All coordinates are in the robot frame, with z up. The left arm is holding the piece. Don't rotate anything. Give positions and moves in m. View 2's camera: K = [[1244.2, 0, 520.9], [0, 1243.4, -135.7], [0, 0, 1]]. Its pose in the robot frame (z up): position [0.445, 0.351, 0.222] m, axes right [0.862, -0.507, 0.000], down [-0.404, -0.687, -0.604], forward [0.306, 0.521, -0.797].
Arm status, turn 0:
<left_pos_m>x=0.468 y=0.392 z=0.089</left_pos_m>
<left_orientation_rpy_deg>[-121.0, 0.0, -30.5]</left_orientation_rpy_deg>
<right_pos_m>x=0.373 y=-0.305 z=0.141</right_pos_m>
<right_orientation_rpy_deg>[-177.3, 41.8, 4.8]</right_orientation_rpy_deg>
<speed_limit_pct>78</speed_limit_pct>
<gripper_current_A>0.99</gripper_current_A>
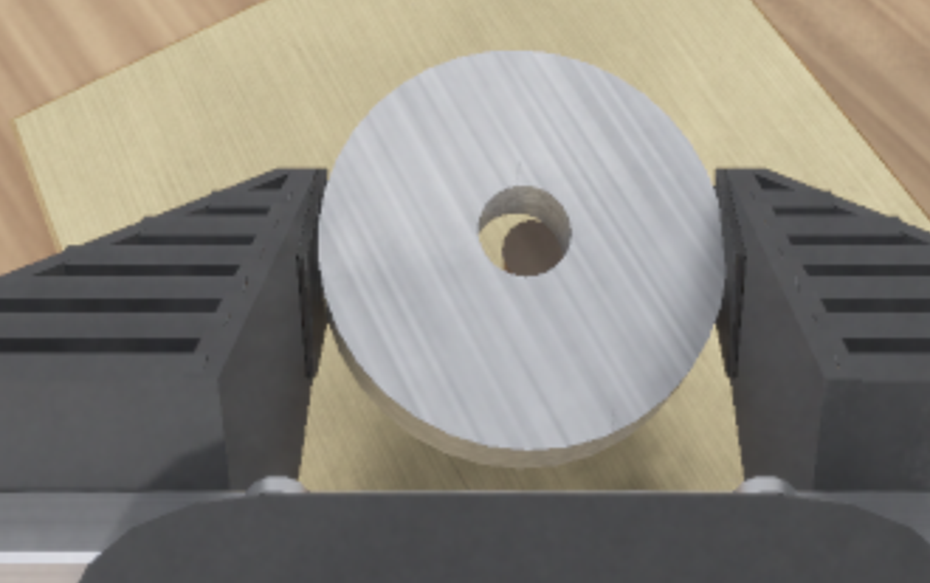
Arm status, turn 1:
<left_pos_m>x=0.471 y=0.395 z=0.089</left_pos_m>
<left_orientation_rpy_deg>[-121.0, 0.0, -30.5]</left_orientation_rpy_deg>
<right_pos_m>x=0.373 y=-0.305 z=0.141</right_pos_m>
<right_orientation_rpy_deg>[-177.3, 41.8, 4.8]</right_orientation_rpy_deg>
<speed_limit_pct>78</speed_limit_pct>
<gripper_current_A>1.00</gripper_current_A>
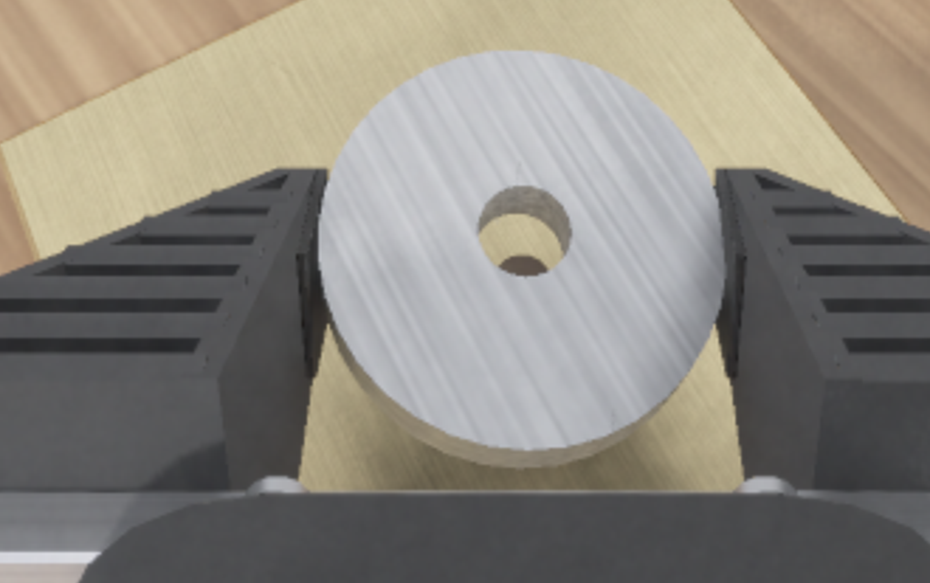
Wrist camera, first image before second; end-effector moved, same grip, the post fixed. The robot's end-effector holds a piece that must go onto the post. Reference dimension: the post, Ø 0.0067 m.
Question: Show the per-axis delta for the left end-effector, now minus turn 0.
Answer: x=0.003 y=0.003 z=0.000
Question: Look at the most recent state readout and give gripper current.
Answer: 1.00 A
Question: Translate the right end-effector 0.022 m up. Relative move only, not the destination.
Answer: x=0.000 y=0.000 z=0.022
